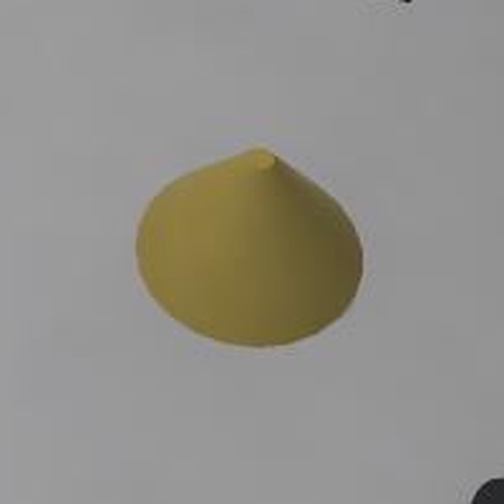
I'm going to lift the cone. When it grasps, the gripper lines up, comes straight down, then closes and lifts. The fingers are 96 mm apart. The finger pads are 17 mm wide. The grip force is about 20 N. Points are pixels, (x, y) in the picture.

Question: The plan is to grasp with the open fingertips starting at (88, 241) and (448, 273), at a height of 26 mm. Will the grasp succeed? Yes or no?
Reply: No
